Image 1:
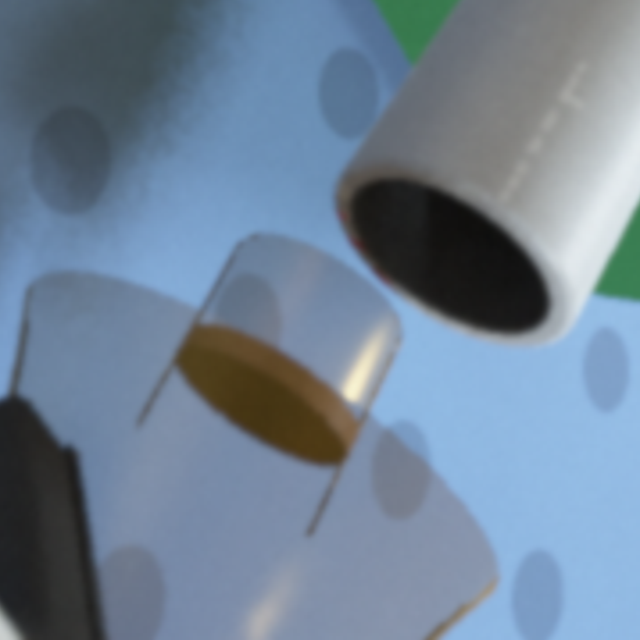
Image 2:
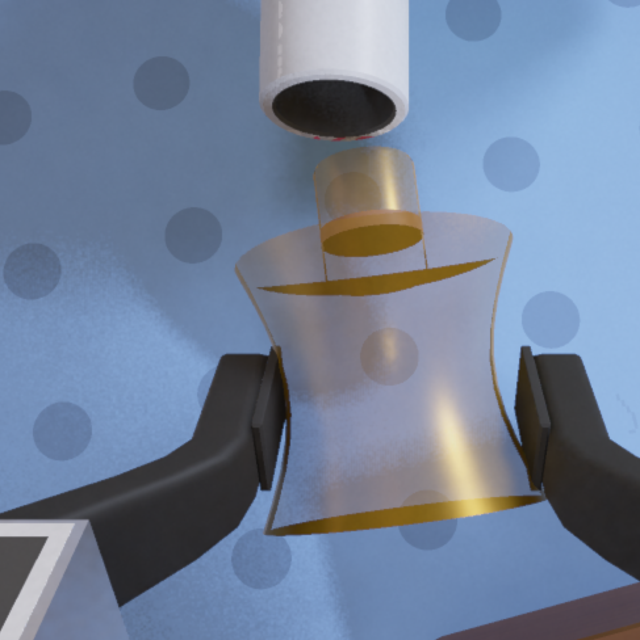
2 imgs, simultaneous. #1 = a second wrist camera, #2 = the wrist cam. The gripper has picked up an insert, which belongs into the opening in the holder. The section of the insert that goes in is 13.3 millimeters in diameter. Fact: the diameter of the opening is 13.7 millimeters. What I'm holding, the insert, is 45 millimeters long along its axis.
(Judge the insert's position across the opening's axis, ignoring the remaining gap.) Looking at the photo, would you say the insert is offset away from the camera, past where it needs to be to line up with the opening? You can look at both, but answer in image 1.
Yes
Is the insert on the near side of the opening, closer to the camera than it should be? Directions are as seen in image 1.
No
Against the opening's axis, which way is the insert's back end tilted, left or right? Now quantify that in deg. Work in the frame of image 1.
5° right
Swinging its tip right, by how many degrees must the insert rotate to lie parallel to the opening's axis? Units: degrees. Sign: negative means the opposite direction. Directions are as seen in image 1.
5
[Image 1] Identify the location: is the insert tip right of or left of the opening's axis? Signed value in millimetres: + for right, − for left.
-5.9
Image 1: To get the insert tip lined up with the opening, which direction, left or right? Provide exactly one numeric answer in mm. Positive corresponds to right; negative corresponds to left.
5.9
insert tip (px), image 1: x=319, y=289
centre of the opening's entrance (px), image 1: x=446, y=257
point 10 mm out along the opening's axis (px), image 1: x=378, y=369
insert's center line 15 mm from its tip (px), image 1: x=226, y=468
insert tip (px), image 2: x=363, y=167
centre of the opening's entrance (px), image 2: x=334, y=110
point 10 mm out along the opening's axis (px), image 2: x=333, y=194
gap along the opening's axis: 2.2 mm
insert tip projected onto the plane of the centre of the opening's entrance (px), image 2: x=363, y=151
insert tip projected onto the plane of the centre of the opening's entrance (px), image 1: x=333, y=267
